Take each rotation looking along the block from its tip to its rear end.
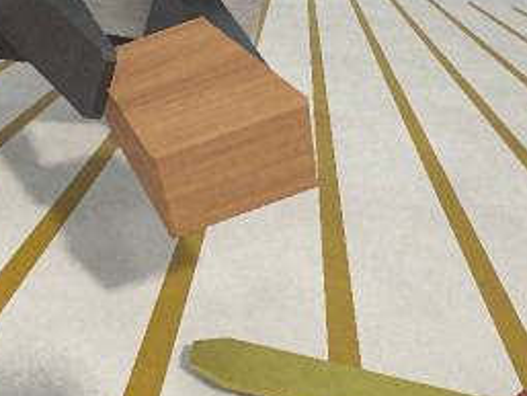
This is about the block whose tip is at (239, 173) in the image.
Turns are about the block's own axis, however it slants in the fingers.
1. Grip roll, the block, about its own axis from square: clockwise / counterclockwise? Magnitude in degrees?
Counterclockwise, 29°
